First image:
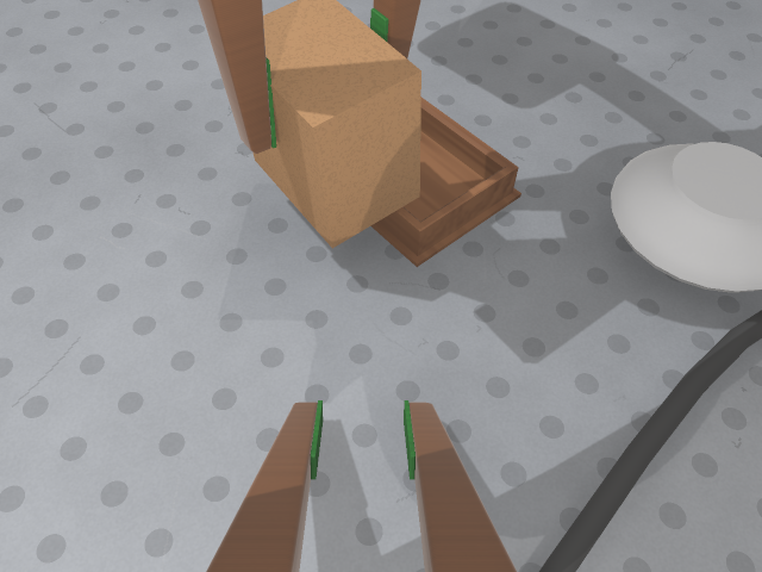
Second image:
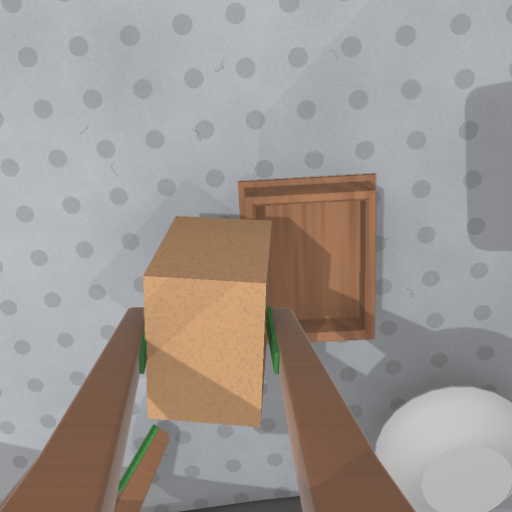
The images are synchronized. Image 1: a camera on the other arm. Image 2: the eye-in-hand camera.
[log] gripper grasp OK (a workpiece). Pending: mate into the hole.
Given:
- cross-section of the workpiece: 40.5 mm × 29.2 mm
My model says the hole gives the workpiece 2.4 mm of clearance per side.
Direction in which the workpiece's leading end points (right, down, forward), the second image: [0.11, -0.32, 0.94]
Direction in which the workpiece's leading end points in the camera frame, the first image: [0.04, 0.56, 0.83]
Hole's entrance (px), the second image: (312, 271)
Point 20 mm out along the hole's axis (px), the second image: (320, 300)

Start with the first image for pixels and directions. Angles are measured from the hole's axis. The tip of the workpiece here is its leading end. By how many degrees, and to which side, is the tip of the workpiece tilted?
3° to the right

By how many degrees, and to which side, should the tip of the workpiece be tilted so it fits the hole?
3° to the left
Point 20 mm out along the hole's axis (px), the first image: (415, 96)
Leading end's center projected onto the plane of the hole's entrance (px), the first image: (335, 190)
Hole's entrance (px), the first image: (411, 150)
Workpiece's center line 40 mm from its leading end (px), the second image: (205, 348)
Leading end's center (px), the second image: (222, 279)
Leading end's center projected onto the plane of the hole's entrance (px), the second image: (223, 272)
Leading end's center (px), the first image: (335, 178)
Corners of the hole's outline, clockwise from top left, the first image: (321, 135), (403, 91), (503, 165), (420, 218)

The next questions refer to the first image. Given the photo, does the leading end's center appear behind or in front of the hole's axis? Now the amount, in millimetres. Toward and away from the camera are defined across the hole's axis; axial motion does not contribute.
In front, 18 mm
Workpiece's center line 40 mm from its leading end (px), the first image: (319, 61)

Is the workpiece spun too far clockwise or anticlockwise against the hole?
clockwise
